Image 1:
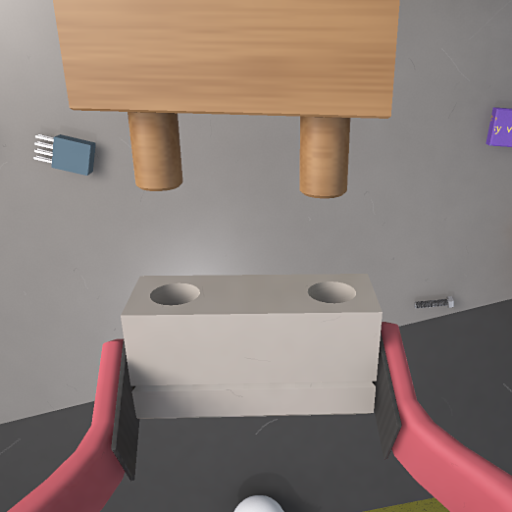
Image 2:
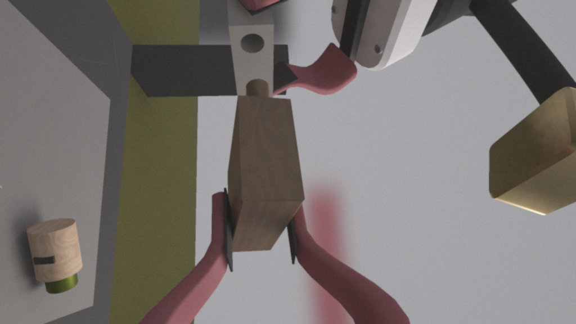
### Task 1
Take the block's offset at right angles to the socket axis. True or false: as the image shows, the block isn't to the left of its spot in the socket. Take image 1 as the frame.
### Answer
False
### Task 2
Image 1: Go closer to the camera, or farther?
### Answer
Closer.
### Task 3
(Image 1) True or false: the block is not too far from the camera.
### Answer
False
